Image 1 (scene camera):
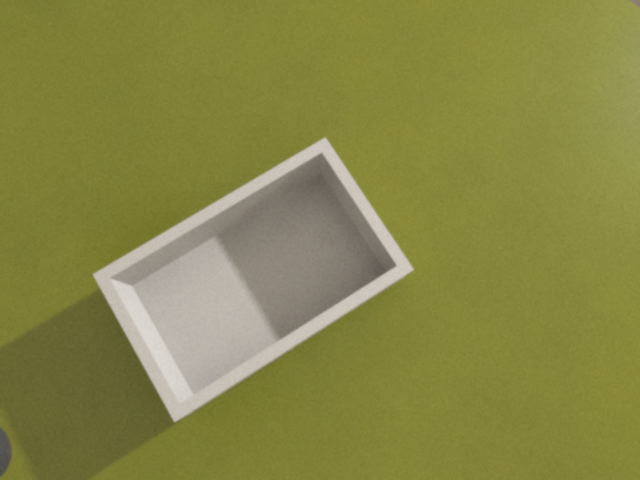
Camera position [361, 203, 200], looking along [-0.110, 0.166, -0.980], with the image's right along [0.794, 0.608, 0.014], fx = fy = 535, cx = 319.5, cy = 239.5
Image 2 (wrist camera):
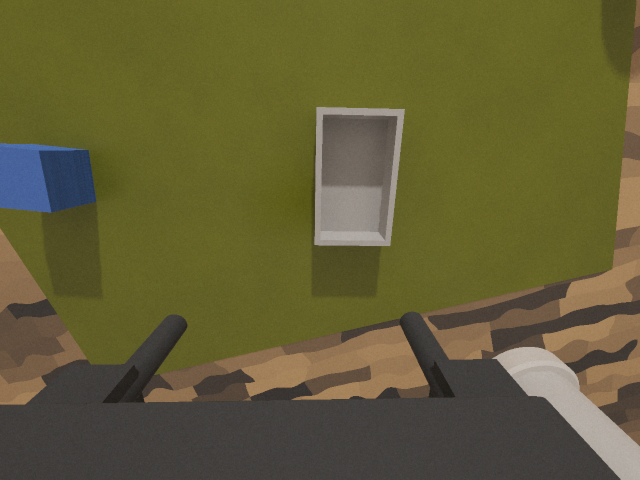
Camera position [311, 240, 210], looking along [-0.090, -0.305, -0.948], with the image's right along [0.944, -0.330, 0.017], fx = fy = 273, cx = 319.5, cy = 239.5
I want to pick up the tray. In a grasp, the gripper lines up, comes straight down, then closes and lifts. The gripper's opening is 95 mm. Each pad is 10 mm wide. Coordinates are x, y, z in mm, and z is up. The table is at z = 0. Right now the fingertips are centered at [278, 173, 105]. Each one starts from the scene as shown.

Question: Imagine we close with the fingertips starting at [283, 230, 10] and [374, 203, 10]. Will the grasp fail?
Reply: No

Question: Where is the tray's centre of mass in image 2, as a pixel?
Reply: [353, 179]

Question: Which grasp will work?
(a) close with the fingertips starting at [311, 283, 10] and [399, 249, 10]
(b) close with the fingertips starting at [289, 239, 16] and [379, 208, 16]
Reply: (b)

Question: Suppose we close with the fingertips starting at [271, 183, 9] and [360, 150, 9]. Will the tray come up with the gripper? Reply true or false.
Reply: false

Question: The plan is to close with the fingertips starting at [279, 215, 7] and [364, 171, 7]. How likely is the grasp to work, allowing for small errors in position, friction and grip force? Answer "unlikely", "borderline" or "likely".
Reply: likely

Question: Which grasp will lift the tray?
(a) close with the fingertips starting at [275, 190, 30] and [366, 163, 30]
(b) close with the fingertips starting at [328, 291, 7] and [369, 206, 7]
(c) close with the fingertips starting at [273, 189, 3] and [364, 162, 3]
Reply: (c)

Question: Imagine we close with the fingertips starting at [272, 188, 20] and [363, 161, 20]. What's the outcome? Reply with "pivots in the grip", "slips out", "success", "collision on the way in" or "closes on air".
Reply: success

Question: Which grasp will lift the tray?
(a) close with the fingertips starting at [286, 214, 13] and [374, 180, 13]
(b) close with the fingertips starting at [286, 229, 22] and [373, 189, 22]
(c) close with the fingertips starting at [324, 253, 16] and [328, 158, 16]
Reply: (a)
